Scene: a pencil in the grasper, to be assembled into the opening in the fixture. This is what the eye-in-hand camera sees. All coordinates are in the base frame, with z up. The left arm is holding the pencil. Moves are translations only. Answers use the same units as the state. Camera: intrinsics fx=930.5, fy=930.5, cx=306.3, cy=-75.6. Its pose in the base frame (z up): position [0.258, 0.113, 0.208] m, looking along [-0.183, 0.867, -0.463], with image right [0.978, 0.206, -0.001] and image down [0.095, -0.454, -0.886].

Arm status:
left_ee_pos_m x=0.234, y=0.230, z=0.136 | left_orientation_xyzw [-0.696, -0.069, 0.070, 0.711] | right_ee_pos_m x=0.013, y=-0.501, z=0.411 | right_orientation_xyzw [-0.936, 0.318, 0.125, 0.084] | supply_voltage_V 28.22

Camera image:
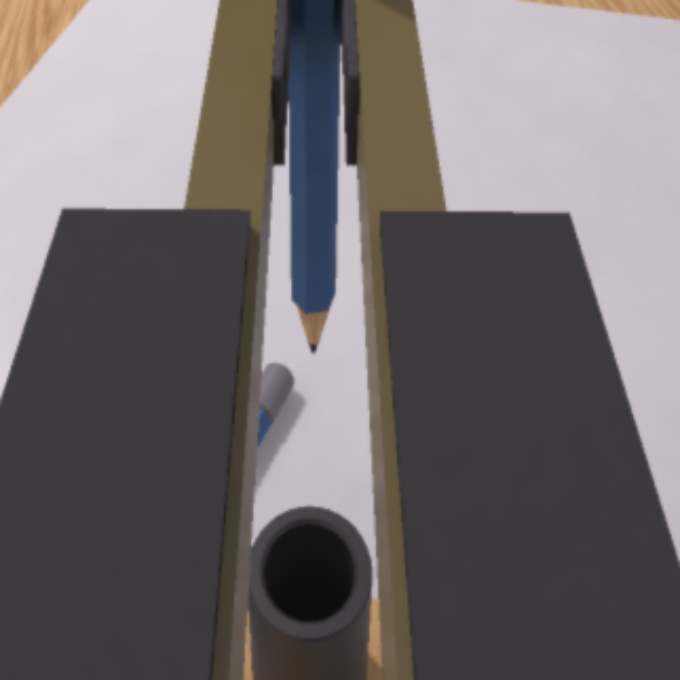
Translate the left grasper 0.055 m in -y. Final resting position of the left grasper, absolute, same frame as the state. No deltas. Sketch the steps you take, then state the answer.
Now at x=0.234, y=0.230, z=0.136
Move by x=0.000, y=-0.055, z=0.000
x: 0.234 + 0.000 = 0.234
y: 0.230 - 0.055 = 0.175
z: 0.136 + 0.000 = 0.136
Answer: x=0.234, y=0.175, z=0.136
